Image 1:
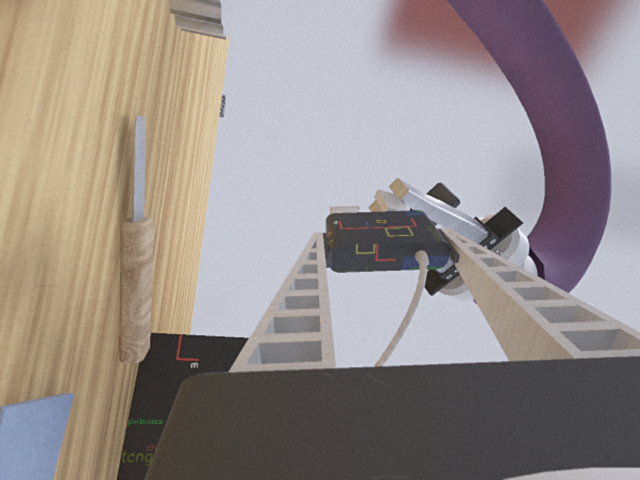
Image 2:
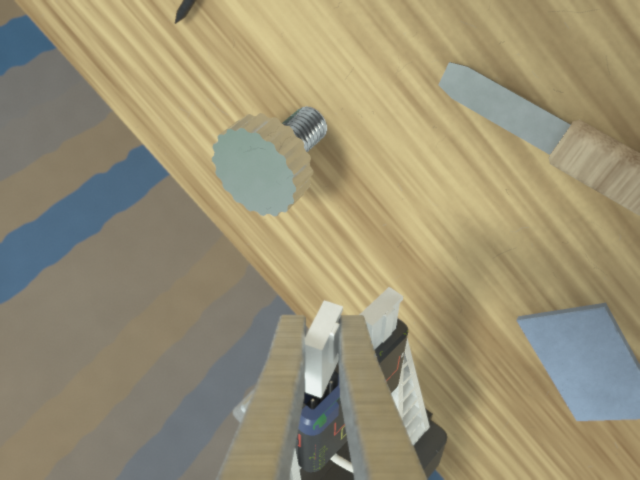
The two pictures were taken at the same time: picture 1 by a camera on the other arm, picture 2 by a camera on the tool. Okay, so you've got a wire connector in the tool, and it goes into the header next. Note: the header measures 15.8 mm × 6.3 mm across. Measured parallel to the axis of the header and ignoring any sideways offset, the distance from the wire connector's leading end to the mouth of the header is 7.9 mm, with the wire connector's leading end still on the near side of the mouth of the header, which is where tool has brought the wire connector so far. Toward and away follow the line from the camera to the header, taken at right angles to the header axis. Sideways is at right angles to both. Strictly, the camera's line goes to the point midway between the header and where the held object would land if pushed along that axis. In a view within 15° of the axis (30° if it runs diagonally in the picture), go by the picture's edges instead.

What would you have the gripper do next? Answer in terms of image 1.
Turn the wire connector 20.0° clockwise, as seen from its back end. Then slide it straight in.
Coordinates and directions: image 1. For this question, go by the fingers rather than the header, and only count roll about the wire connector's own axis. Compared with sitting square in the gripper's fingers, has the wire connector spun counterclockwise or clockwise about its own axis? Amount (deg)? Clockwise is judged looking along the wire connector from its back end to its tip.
clockwise, 21.9°
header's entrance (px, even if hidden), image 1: (401, 221)
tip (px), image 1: (398, 215)
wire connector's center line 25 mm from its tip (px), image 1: (388, 198)
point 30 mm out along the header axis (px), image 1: (389, 200)
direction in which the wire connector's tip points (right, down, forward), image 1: [0.03, 0.48, -0.88]
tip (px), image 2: (322, 375)
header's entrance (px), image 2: (322, 388)
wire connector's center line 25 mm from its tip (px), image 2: (323, 328)
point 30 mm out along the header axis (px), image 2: (323, 334)
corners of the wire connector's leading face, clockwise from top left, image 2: (322, 354), (338, 359), (321, 398), (304, 392)
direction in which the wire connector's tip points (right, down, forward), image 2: [-0.01, 0.70, 0.72]
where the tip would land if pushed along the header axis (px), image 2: (321, 388)
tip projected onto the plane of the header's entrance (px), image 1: (401, 221)
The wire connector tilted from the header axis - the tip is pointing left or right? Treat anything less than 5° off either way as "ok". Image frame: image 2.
ok
